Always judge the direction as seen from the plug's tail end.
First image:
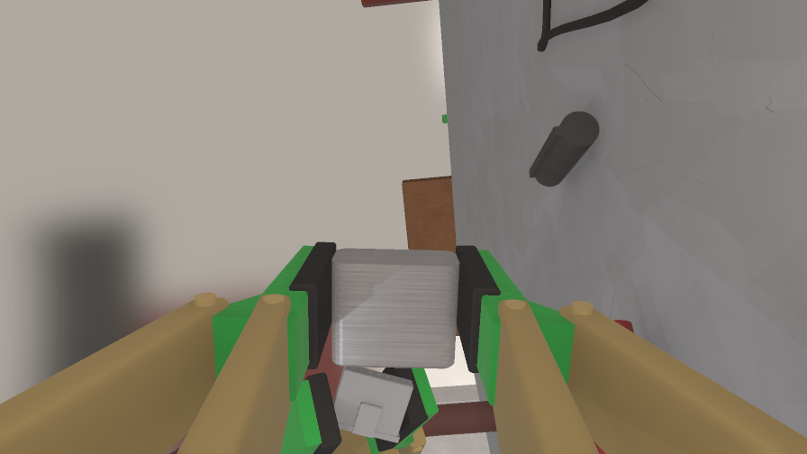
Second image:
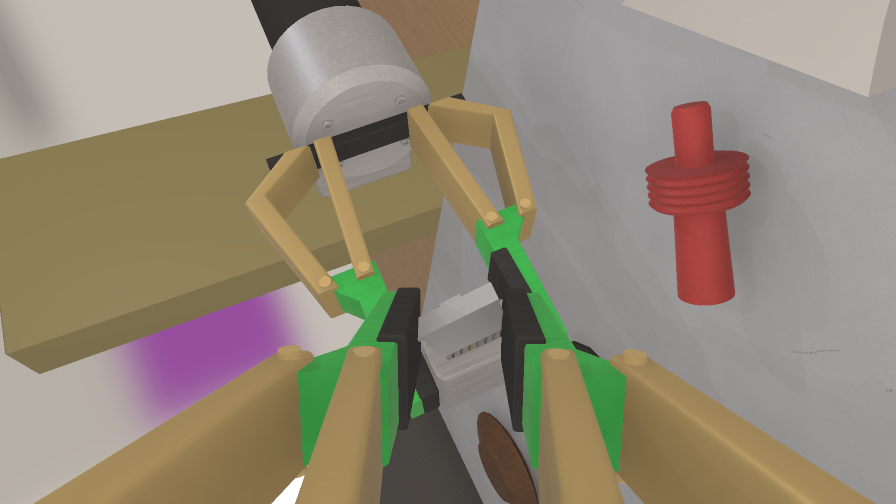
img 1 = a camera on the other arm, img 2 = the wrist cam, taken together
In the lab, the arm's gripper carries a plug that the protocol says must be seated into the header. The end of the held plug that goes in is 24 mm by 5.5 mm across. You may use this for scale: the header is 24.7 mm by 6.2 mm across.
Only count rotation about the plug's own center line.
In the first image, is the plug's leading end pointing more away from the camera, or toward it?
Toward

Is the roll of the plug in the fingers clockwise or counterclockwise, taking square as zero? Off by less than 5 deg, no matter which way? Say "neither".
Counterclockwise

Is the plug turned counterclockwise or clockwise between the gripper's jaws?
Counterclockwise
